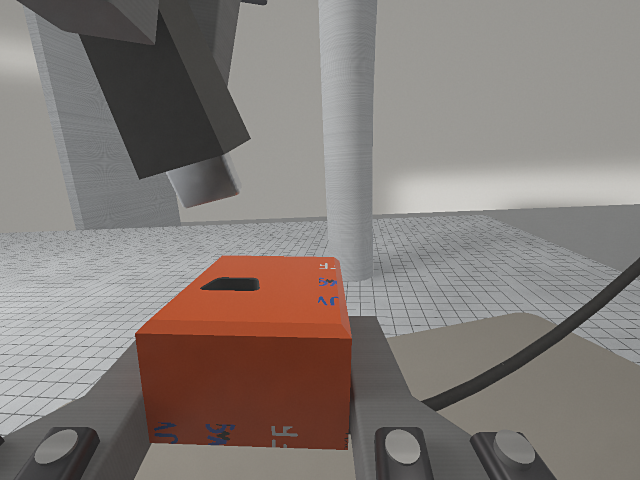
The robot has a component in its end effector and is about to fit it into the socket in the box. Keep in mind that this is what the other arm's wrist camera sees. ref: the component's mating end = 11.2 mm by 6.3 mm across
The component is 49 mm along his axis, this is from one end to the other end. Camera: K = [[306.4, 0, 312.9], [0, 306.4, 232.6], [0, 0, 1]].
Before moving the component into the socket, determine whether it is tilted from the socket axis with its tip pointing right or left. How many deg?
right, 19°

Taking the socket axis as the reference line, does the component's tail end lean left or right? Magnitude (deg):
left, 19°

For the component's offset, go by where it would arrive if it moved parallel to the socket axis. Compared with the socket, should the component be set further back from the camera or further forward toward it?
Further back

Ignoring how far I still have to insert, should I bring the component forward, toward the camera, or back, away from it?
I should bring it back.

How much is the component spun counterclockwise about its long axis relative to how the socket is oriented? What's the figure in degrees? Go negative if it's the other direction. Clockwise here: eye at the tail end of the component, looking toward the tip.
-6

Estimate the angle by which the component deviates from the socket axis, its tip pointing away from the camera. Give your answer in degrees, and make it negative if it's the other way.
7
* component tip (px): (217, 196)
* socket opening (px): (233, 283)
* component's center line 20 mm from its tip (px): (165, 79)
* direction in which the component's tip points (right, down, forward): [0.28, 0.87, 0.40]
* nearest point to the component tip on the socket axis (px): (228, 193)
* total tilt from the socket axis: 21°
